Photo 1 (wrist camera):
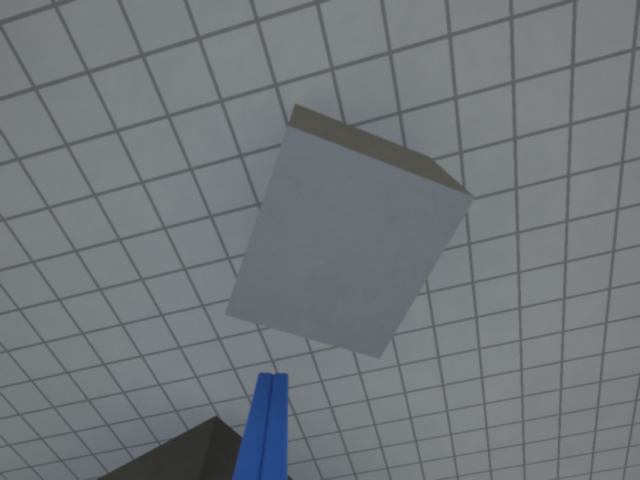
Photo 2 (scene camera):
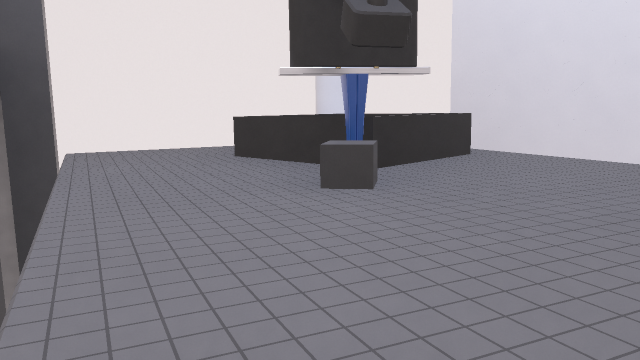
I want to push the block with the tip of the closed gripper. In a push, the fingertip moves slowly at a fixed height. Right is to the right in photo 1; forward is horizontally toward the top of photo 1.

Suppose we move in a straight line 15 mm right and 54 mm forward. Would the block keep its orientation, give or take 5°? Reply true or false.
true

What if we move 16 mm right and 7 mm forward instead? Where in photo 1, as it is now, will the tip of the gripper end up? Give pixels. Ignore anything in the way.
(319, 369)
